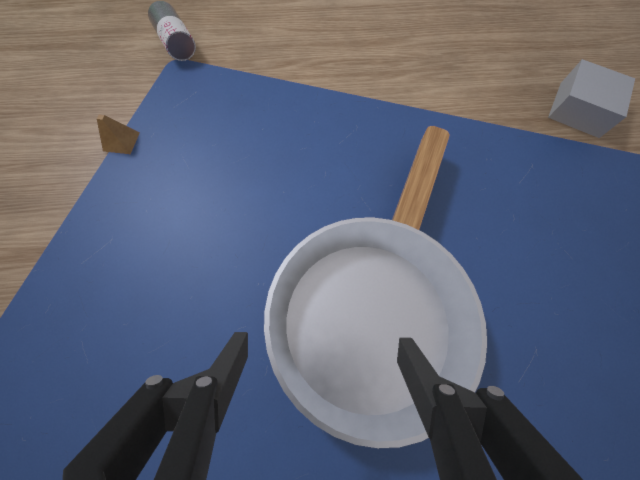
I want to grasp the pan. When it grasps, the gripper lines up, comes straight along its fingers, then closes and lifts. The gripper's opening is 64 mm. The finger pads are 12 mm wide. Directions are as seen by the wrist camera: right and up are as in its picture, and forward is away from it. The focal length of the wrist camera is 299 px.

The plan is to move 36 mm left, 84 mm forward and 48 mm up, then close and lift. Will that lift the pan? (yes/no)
no

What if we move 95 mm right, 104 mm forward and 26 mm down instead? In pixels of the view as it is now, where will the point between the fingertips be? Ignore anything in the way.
(444, 332)

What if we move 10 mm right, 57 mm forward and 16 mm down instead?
(338, 340)

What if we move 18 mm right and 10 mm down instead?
(365, 371)

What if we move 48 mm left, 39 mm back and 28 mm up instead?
(163, 298)

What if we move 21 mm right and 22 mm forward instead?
(364, 331)

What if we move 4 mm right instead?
(332, 347)

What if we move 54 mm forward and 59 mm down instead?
(322, 412)
